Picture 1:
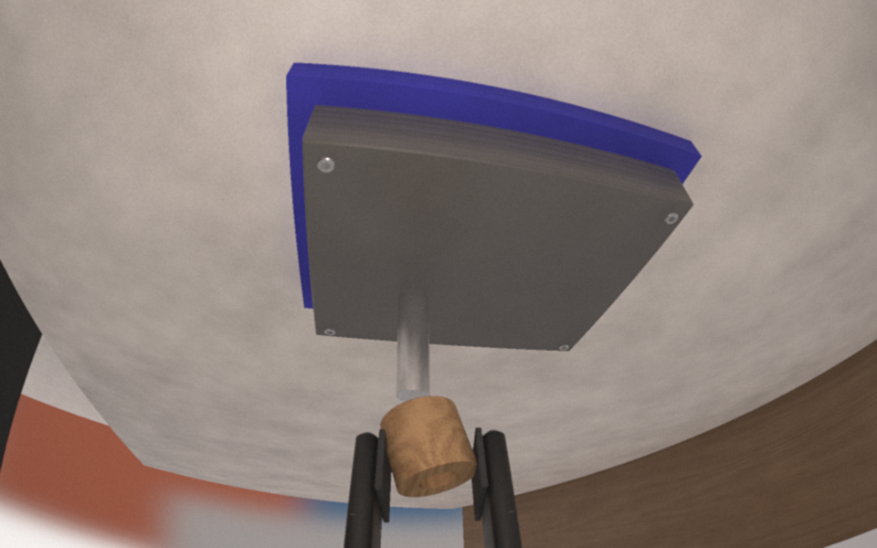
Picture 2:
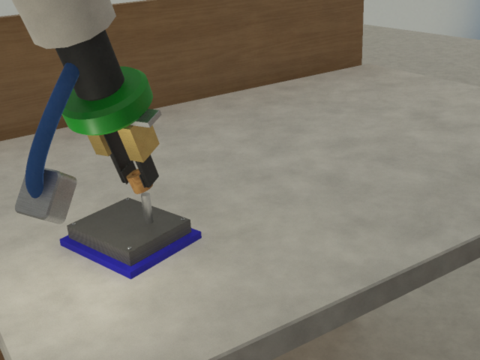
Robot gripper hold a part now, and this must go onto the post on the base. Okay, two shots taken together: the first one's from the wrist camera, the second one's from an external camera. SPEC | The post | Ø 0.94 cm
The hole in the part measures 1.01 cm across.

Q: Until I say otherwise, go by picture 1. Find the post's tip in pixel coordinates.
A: [413, 396]

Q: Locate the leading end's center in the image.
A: [418, 417]

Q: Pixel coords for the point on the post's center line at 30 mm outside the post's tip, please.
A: [413, 505]

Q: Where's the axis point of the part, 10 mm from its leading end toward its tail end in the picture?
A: [428, 449]

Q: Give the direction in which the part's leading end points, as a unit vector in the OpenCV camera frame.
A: [-0.28, -0.66, 0.70]

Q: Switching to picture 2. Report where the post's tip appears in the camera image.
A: [145, 194]

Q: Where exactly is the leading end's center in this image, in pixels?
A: [143, 188]

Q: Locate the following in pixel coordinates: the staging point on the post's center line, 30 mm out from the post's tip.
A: [142, 167]

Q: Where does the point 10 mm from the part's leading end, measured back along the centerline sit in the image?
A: [139, 180]

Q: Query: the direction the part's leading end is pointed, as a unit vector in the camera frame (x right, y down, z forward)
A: [0.36, 0.85, 0.39]

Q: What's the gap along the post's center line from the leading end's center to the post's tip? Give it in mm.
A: 6.0 mm

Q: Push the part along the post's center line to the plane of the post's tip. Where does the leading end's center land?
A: [144, 193]

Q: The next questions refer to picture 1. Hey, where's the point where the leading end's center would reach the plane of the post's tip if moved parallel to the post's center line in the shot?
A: [418, 396]

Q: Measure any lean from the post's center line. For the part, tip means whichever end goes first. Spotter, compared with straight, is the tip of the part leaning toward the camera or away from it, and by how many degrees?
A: Away from the camera, 11°

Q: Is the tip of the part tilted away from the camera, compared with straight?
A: Yes
